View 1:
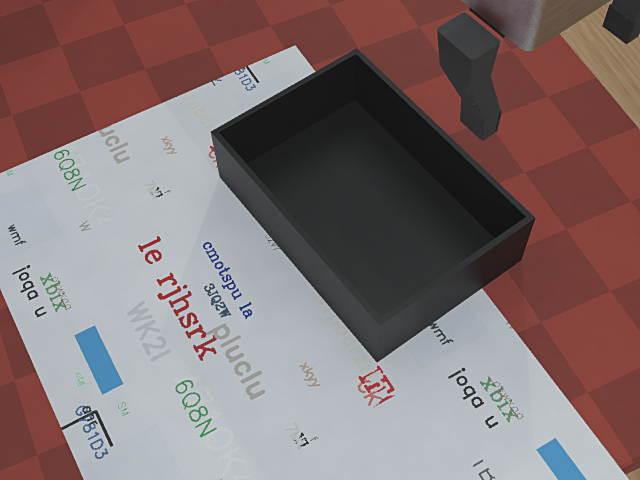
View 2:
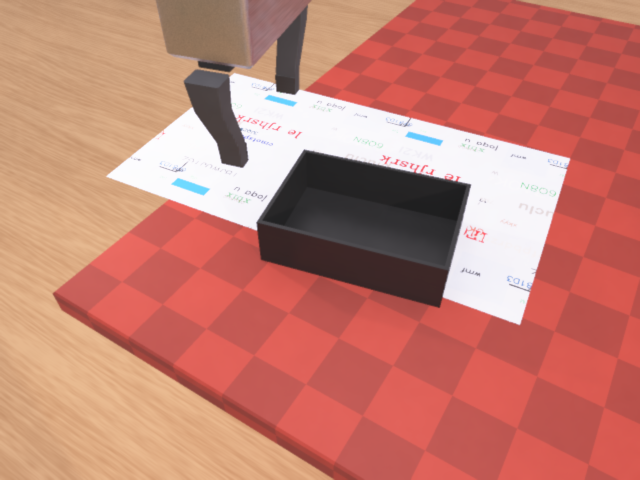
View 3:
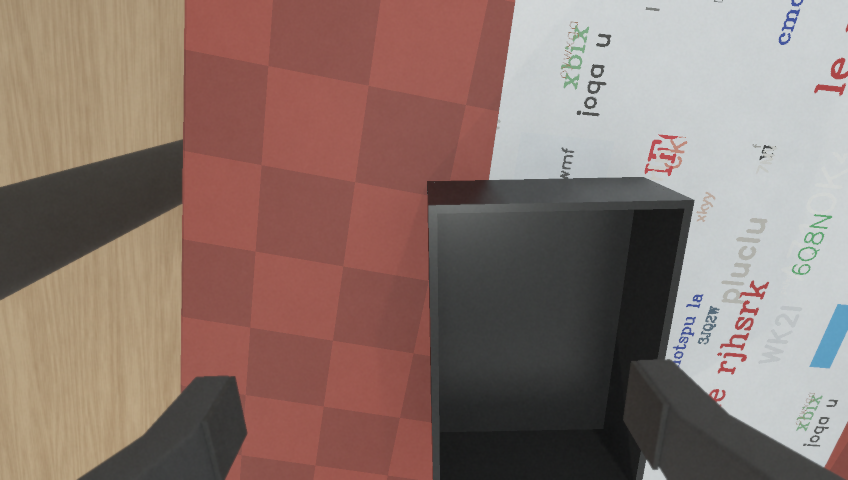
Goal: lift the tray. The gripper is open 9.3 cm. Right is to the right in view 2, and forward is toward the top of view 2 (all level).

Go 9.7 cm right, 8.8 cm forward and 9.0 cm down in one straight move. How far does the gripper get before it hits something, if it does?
All the way
